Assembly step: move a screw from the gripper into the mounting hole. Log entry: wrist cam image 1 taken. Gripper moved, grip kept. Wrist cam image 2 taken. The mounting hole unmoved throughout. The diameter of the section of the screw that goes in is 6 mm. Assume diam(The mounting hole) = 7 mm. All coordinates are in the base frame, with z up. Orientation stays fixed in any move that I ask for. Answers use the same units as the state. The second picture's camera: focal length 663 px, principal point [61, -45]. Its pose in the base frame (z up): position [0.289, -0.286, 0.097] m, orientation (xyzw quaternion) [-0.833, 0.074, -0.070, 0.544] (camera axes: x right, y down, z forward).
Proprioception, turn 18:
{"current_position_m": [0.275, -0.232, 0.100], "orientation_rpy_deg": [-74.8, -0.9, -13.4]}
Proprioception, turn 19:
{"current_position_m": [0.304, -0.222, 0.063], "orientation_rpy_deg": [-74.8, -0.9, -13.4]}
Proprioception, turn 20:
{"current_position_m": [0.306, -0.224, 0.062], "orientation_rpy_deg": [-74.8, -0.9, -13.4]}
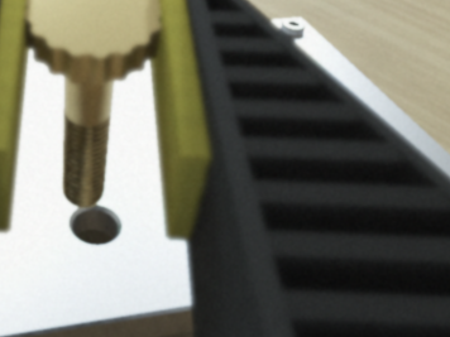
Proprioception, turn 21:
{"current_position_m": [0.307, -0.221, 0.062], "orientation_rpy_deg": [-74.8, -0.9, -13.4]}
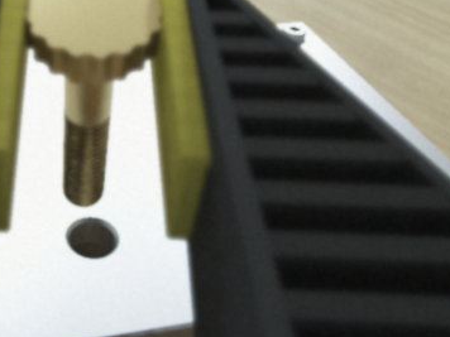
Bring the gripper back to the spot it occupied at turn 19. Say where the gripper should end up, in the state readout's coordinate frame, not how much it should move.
[0.304, -0.222, 0.063]
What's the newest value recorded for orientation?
[-74.8, -0.9, -13.4]
